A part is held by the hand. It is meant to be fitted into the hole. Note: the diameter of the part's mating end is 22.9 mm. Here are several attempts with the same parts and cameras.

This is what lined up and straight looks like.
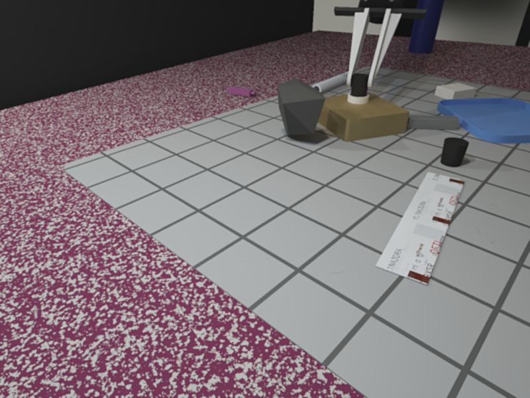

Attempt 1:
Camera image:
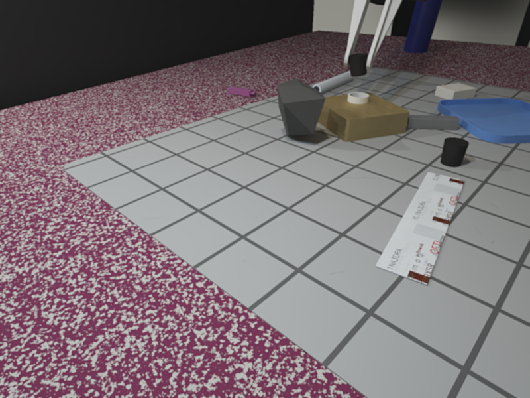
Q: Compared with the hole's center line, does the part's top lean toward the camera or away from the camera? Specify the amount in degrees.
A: away, 1°

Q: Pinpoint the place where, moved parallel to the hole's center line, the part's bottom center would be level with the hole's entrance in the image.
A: [356, 93]

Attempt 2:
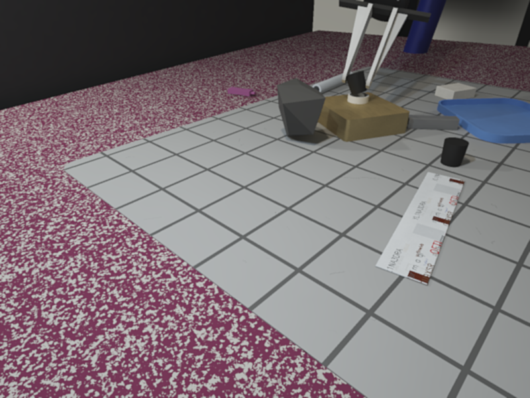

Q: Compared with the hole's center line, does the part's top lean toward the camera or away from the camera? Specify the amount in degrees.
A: away, 8°

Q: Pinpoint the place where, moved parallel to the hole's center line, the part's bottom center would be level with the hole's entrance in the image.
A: [358, 95]

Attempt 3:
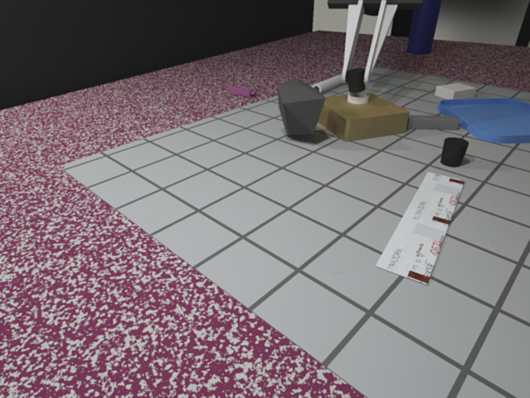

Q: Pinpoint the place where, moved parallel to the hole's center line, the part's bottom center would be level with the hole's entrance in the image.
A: [356, 97]

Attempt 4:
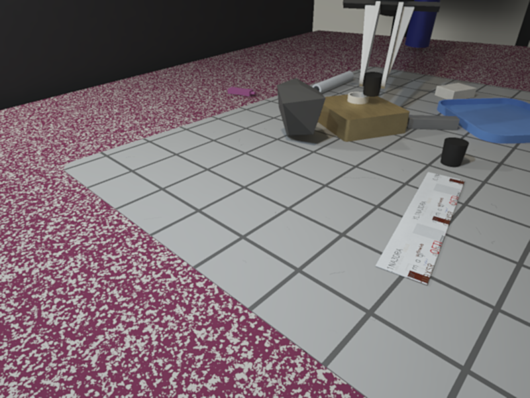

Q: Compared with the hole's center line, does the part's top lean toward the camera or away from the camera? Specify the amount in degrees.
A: toward, 5°

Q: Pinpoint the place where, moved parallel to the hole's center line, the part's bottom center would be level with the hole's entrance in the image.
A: [370, 97]

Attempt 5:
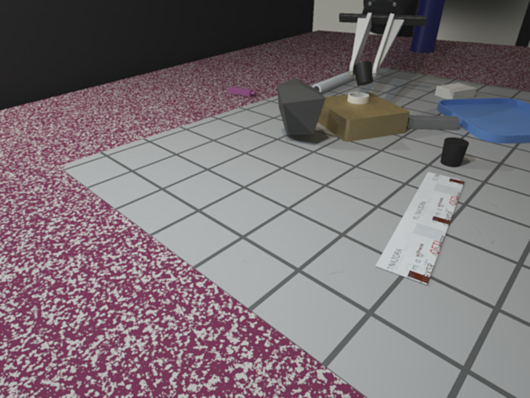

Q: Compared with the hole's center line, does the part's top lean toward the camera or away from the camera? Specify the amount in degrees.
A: away, 27°

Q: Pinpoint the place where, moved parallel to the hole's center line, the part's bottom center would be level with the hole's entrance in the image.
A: [363, 94]

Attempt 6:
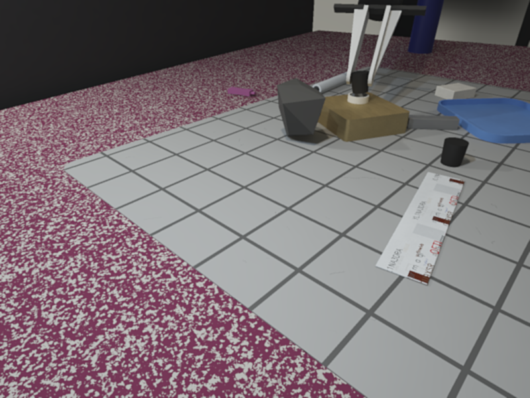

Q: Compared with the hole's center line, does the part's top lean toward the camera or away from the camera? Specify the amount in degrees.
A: away, 1°

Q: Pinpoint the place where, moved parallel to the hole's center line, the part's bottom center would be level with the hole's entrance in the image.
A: [359, 94]

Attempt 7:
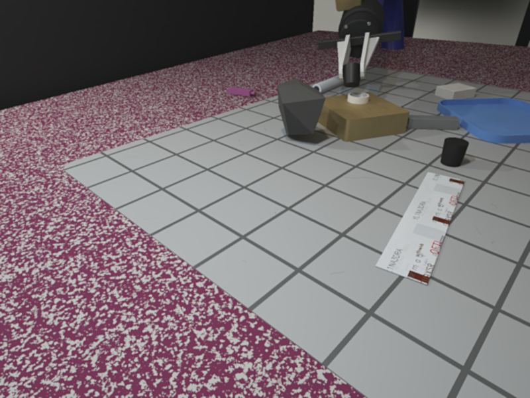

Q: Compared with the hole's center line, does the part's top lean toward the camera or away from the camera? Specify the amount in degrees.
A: away, 33°

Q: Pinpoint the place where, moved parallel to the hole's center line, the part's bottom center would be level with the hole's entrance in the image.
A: [350, 95]
